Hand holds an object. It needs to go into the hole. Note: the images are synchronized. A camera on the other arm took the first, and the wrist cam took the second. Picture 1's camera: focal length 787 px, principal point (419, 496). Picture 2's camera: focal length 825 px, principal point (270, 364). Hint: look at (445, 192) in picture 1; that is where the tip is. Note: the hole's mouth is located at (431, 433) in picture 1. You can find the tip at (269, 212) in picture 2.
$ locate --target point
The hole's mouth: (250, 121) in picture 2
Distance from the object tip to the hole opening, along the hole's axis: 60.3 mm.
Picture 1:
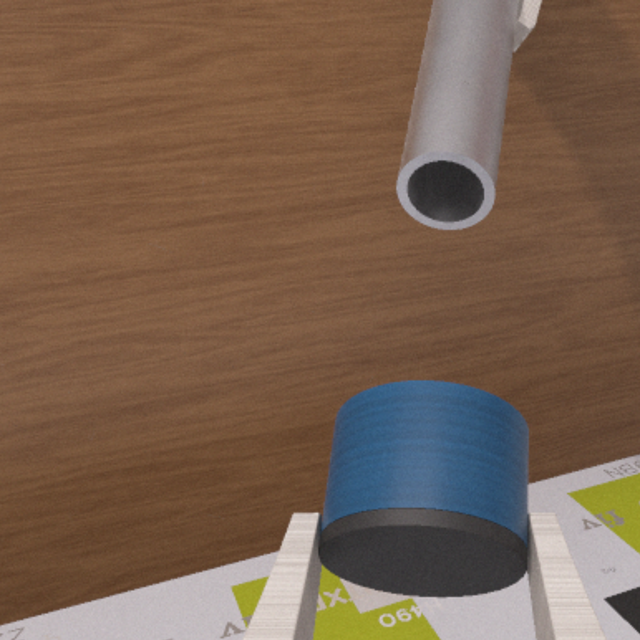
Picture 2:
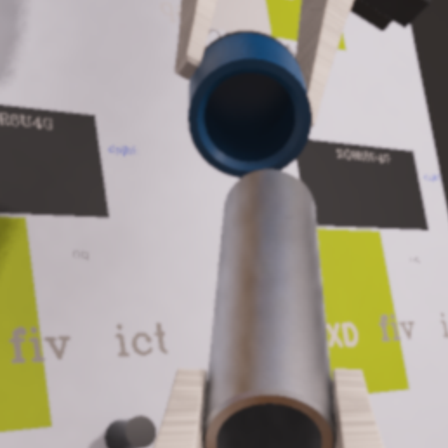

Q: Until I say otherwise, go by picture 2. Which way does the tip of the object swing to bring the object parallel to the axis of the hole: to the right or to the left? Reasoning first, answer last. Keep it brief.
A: Tip at (269, 212)
50 mm back along its center line: (269, 333)
If it were straight, that would be at (286, 334)
The difference has a component of 17.3 px to the left
At about 5.2 px/mm, that's 17.3 / 5.2 = 3.3 mm
Its tail end leans asin(3.3 / 50) = 4° that way, so its tip points to the right
Answer: Left
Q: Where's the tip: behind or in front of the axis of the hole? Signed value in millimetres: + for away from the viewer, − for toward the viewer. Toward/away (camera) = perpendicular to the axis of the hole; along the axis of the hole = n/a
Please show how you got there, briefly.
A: Picture 2: tip at (269, 212), hole at (250, 121)
Picture 1: tip at (445, 192), hole at (431, 433)
Let g be the gap along the axis, d the offset away from picture 2's camera, and s the offset to the right in picture 2
s ≈ 1.7 mm
In picture 2 it looks 21.3 mm out along the axis: 0.37 g + 0.93 d - 0.01 s = 21.3
In picture 1 it looks 53.6 mm out along the axis: 0.87 g - 0.39 d + 0.29 s = 53.6
Solving: g = 60.5 mm, d = -1.2 mm
Answer: -1.2
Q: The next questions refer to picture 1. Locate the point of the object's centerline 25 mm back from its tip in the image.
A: (457, 116)
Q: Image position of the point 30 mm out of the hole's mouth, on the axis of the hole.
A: (440, 308)
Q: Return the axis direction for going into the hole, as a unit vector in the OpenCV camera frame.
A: [-0.07, 0.91, -0.41]
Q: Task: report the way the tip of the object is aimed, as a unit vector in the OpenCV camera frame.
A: [-0.13, 0.89, -0.44]
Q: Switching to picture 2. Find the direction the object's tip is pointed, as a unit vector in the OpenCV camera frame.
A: [0.00, -0.61, 0.79]
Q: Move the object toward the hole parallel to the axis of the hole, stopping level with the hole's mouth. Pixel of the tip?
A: (255, 117)
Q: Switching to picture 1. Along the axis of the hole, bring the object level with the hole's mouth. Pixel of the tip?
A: (428, 428)
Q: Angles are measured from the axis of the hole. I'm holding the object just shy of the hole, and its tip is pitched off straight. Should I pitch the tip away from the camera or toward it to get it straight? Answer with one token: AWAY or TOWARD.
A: AWAY
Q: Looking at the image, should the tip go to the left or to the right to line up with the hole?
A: Right
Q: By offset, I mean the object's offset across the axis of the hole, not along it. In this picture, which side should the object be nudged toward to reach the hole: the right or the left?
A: It should be nudged toward the right.
